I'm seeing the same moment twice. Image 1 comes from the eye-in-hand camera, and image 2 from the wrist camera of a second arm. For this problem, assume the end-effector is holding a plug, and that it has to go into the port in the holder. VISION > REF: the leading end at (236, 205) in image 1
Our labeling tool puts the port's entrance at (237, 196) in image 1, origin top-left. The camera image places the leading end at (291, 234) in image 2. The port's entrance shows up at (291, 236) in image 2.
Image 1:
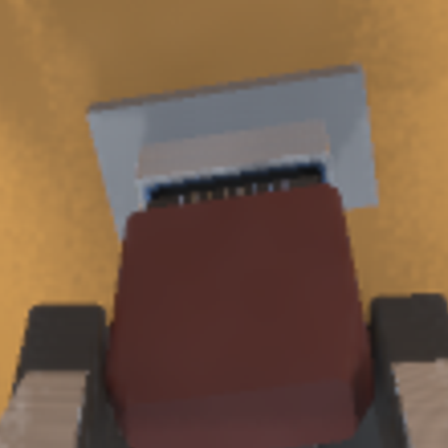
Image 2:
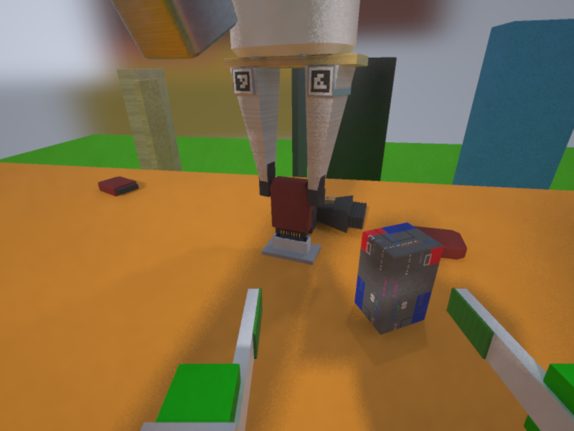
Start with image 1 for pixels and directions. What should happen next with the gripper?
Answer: It's lined up and straight, so slide it straight in.
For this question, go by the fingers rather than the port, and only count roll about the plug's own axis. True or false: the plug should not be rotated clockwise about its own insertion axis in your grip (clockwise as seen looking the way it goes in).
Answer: False
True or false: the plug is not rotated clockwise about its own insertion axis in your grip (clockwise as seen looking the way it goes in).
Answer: True
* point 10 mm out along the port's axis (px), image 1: (237, 230)
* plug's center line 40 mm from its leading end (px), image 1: (239, 373)
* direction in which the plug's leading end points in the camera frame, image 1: [-0.02, -0.44, 0.90]
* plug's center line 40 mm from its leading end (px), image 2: (291, 190)
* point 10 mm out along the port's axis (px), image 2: (291, 226)
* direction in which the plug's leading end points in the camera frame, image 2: [0.02, 0.89, 0.45]
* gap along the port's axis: 3 mm
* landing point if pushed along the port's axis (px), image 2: (291, 236)
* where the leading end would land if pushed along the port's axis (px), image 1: (236, 196)
